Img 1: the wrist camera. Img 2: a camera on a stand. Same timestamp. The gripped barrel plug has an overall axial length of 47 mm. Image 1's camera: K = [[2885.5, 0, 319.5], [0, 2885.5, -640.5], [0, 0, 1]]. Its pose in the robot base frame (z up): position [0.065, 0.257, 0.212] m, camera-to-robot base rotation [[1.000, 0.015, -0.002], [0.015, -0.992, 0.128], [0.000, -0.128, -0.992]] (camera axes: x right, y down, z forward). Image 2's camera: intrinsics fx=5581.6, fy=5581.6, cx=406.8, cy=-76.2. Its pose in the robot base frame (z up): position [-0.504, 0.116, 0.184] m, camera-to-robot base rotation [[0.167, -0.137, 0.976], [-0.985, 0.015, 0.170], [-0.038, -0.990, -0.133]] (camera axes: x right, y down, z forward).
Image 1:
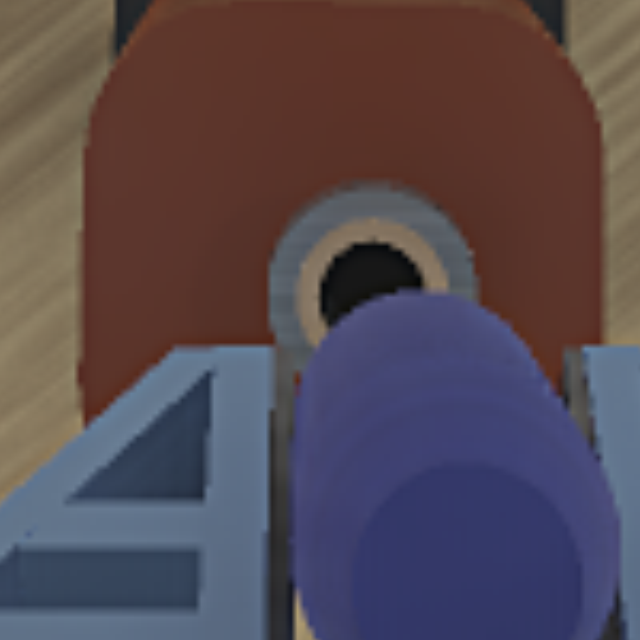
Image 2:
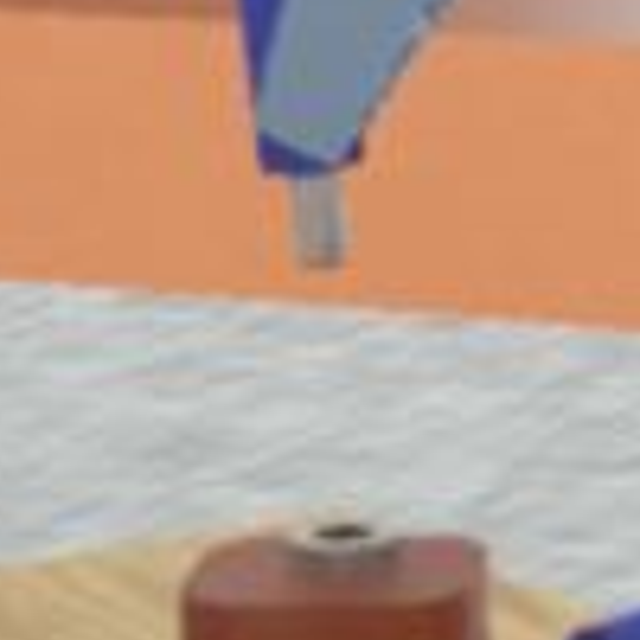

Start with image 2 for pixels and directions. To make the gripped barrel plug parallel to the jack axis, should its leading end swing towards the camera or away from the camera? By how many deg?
Away, 1°
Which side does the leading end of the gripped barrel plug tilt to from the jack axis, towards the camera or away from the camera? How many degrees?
Towards, 1°
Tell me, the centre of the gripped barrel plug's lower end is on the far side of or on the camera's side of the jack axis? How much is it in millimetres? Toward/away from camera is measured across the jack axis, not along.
Far side, 2 mm
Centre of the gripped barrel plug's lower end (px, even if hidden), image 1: [412, 392]
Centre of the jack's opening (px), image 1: [372, 297]
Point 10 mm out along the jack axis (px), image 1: [375, 332]
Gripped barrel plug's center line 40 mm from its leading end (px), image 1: [456, 547]
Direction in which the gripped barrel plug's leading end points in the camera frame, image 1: [-0.01, 0.22, 0.98]
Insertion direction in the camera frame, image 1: [0.00, 0.13, 0.99]
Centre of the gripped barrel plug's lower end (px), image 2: [325, 266]
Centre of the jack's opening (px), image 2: [343, 533]
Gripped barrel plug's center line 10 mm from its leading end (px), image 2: [313, 174]
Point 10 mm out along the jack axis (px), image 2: [339, 441]
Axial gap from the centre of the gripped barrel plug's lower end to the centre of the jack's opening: 29 mm
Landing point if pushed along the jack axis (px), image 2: [336, 530]
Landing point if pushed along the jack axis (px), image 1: [396, 279]
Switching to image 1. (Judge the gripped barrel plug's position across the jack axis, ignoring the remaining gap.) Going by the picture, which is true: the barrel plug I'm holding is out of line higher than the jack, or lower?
higher
